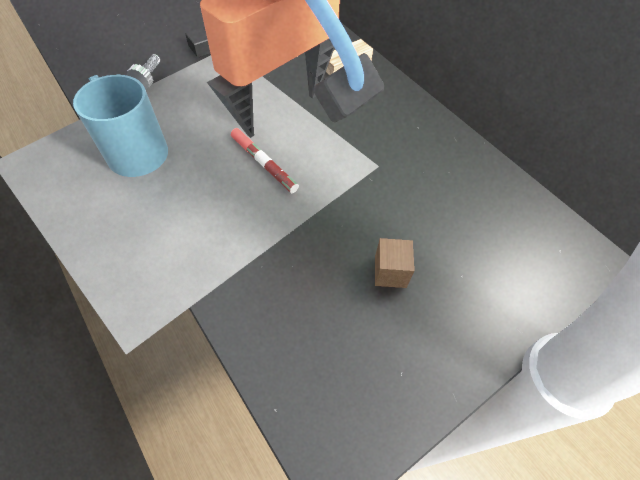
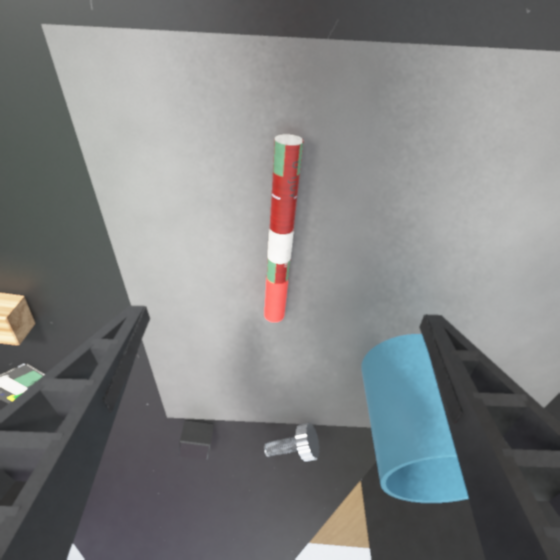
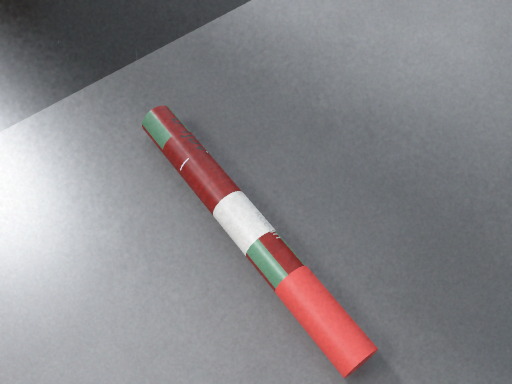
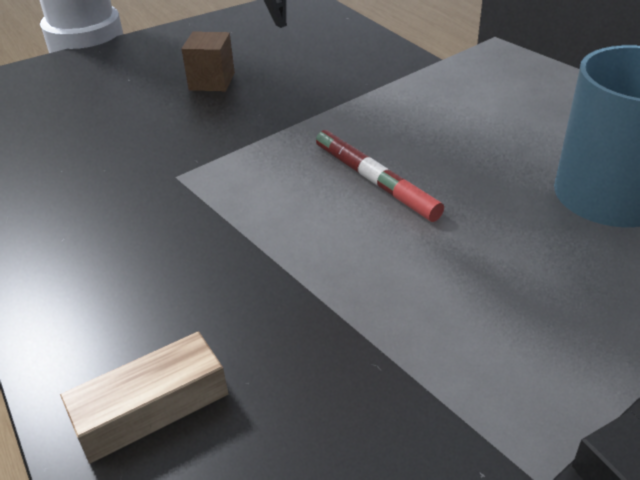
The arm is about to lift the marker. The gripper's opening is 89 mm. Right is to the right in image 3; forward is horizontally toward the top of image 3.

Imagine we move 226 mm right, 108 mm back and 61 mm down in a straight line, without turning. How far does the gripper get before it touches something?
About 168 mm
